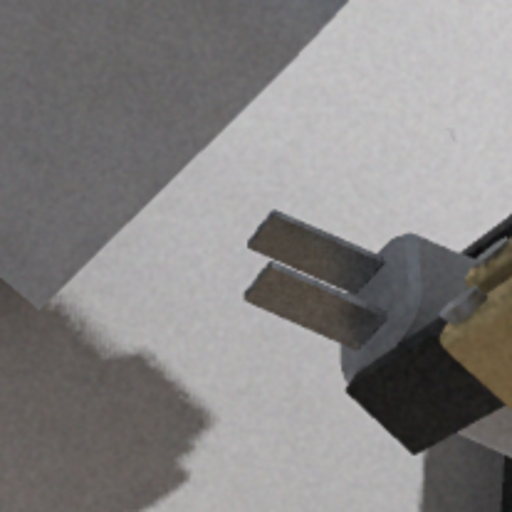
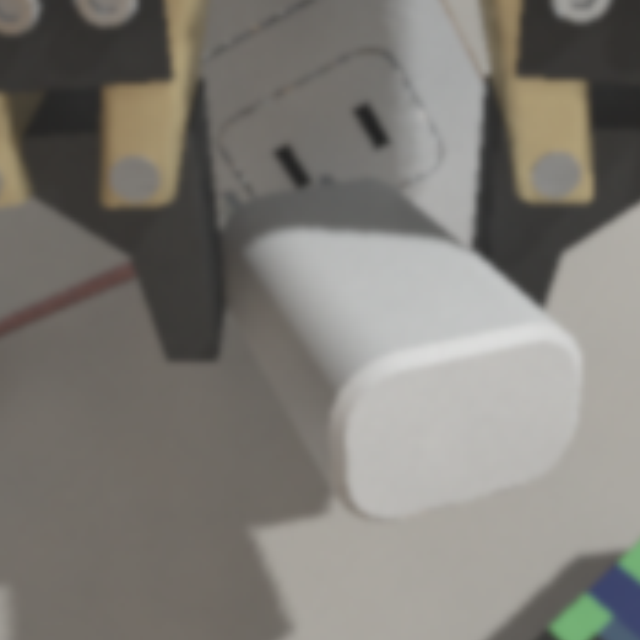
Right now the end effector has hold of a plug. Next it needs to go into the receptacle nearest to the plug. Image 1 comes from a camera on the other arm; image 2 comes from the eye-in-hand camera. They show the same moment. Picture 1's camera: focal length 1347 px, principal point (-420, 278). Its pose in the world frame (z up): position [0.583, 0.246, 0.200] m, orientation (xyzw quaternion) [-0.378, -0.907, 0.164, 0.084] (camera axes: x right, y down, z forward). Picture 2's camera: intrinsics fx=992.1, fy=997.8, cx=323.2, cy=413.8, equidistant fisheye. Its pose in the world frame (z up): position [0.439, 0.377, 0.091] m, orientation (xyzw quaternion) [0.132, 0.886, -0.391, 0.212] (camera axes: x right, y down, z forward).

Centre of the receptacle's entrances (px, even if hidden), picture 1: (185, 156)
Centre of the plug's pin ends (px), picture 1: (256, 253)
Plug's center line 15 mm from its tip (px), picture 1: (366, 301)
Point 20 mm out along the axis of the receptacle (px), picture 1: (305, 249)
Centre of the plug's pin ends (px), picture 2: (276, 205)
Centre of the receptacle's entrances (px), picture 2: (332, 146)
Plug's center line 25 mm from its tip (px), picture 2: (341, 281)
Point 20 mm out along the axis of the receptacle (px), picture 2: (344, 217)
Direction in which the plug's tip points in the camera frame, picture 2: [-0.32, -0.50, 0.80]
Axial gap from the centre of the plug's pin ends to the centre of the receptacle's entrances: 15 mm
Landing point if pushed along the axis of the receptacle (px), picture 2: (273, 152)
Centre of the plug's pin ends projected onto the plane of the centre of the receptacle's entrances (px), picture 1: (164, 180)
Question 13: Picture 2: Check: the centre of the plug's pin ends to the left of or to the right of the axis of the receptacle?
Left
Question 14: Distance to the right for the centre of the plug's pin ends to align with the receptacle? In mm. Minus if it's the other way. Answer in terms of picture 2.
8
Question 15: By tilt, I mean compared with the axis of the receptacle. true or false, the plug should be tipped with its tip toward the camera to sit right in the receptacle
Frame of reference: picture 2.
true
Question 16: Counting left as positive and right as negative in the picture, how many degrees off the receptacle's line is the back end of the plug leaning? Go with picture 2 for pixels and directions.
-15.4°
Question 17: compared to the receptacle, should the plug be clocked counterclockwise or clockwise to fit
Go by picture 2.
counterclockwise
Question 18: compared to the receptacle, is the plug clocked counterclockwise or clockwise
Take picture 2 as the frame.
clockwise
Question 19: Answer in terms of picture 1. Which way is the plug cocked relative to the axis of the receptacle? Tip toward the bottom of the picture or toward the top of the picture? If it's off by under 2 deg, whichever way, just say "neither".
Down
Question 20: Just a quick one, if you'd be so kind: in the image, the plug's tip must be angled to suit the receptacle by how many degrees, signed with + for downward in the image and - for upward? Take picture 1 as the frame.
-14.3°
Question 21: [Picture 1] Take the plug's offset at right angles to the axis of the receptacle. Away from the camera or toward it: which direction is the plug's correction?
Away from the camera.
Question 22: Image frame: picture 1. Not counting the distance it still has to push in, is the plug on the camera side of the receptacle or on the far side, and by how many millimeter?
On the camera side, 7 mm.
